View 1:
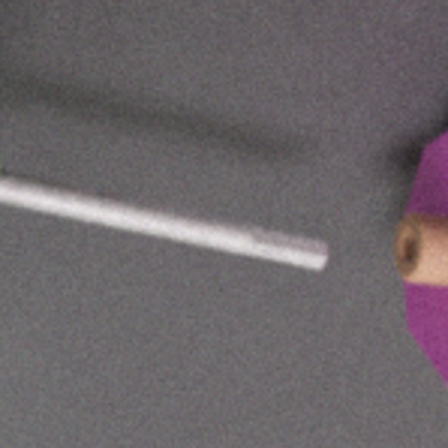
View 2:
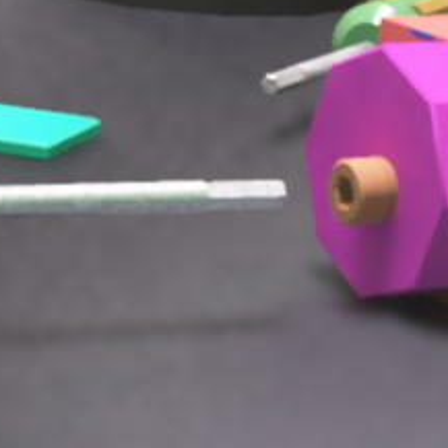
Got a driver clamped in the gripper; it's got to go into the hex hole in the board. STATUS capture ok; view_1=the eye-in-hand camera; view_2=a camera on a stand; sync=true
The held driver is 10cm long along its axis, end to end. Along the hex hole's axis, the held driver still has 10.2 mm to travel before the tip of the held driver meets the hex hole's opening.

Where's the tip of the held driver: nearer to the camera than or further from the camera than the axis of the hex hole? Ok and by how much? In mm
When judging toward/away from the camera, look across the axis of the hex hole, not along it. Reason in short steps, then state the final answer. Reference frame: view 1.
View 1: tip at (321, 254), hex hole at (407, 246)
View 2: tip at (281, 194), hex hole at (343, 192)
Let g be the gap along the axis, d the offset away from view 1's camera, and s the offset downward in view 1
s ≈ 2.2 mm
In view 1 it looks 9.6 mm out along the axis: 0.9 g + 0.44 d = 9.6
In view 2 it looks -0.3 mm across the axis (down is positive): 0.84 d - 0.54 s = -0.3
Solving: g = 10.1 mm, d = 1.1 mm
So: Further, 1.1 mm

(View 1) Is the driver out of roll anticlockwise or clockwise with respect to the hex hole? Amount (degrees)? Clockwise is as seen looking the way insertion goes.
Anticlockwise, 10°

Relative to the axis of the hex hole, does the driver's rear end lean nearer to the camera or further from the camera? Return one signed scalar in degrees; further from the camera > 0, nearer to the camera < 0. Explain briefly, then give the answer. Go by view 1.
If it were straight, the driver would be seen about 67° from end-on
It's seen about 61° from end-on
Its rear end leans 67 - 61 = 6° nearer to the camera, so its tip points further from the camera
So: -6

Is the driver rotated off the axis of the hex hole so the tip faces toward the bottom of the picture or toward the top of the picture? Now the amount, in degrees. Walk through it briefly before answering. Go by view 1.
Tip at (321, 254)
30 mm back along its center line: (87, 204)
If it were straight, that would be at (77, 224)
The difference has a component of 21.4 px toward the top of the picture
At about 8.85 px/mm, that's 21.4 / 8.85 = 2.4 mm
Its rear end leans asin(2.4 / 30) = 5° that way, so its tip points toward the bottom of the picture
So: Down, 5°
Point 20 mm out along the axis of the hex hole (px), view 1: (248, 226)
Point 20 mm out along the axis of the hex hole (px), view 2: (198, 202)
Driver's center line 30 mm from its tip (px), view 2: (36, 201)
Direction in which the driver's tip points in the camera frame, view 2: [0.90, -0.06, 0.44]
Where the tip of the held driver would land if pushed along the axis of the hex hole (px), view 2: (354, 189)
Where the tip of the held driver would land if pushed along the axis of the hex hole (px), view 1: (402, 264)
